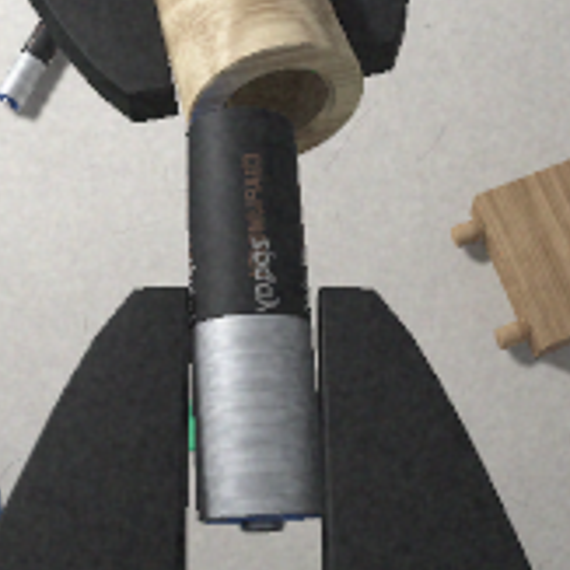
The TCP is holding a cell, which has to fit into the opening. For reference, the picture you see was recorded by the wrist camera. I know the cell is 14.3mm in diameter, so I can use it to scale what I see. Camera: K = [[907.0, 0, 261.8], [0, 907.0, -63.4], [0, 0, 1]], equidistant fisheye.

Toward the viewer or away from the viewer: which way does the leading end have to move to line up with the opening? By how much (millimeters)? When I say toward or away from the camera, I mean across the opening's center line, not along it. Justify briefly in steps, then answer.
Leading end at (240, 131), opening at (278, 110)
Gap along the axis ≈ 2.3 mm
Pushed straight in, it lands at (236, 118)
Its miss has a component of 6.0 px toward the viewer
Scale that way ≈ 4.54 px/mm
Offset = 6.0 / 4.54 = 1.3 mm
Answer: 1.3 mm away

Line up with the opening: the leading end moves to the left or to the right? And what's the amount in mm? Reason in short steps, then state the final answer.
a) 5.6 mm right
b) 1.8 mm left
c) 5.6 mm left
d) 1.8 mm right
Leading end at (240, 131), opening at (278, 110)
Gap along the axis ≈ 2.3 mm
Pushed straight in, it lands at (236, 118)
Its miss has a component of 42.3 px to the left
Scale that way ≈ 7.5 px/mm
Offset = 42.3 / 7.5 = 5.6 mm
Answer: a

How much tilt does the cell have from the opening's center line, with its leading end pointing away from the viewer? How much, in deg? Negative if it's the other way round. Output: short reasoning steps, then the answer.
If it were straight, the cell would be seen about 53° from end-on
It's seen about 62° from end-on
Its tail end leans 62 - 53 = 9° away from the viewer, so its leading end points toward the viewer
Answer: -9

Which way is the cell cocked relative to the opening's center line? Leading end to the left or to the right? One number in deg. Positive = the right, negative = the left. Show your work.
Leading end at (240, 131)
50 mm back along its center line: (262, 520)
If it were straight, that would be at (363, 491)
The difference has a component of 110.5 px to the left
At about 9.43 px/mm, that's 110.5 / 9.43 = 11.7 mm
Its tail end leans asin(11.7 / 50) = 14° that way, so its leading end points to the right
Answer: 14
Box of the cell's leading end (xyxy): [186, 104, 294, 154]
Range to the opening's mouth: 12.2 cm
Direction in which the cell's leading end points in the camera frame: [-0.06, -0.77, 0.64]
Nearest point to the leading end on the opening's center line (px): (283, 122)
